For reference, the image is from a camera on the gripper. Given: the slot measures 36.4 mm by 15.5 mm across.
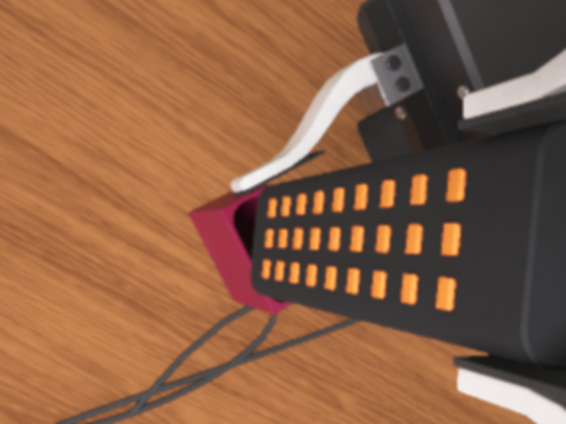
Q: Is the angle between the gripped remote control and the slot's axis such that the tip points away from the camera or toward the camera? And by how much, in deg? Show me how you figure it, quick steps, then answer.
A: Tip at (275, 240)
50 mm back along its center line: (338, 241)
If it were straight, that would be at (339, 244)
The difference has a component of 0.9 px toward the camera
At about 3.65 px/mm, that's 0.9 / 3.65 = 0.2 mm
Its rear end leans asin(0.2 / 50) = 0° that way
So: 0 degrees
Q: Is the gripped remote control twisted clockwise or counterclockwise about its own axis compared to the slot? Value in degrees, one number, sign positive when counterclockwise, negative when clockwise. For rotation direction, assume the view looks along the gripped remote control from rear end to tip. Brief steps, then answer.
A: Across its tip, its midline runs from (270, 294) to (280, 187)
Matched to the slot, that would run from (299, 288) to (251, 192)
So it's rolled about 34° clockwise
So: -34
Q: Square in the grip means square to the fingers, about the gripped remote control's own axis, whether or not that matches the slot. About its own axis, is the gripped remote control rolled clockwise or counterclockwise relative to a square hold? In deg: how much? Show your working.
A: Across its tip, its midline runs from (270, 294) to (280, 187)
Square in the fingers, that would run from (274, 295) to (276, 186)
So it's rolled about 5° clockwise
So: Clockwise, 5 degrees
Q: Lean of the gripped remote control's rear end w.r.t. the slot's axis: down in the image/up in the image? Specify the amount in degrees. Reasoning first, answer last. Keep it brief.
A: Tip at (275, 240)
50 mm back along its center line: (338, 241)
If it were straight, that would be at (339, 244)
The difference has a component of 2.1 px up in the image
At about 3.99 px/mm, that's 2.1 / 3.99 = 0.5 mm
Its rear end leans asin(0.5 / 50) = 1° that way, so its tip points down in the image
So: Up, 1 degree
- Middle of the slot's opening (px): (271, 250)
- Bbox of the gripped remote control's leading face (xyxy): [252, 186, 298, 294]
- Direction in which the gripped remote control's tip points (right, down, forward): [-0.37, -0.03, 0.93]
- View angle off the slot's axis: 18 degrees
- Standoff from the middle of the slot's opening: 7.3 mm
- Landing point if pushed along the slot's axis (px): (268, 240)
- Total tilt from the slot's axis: 1 degree
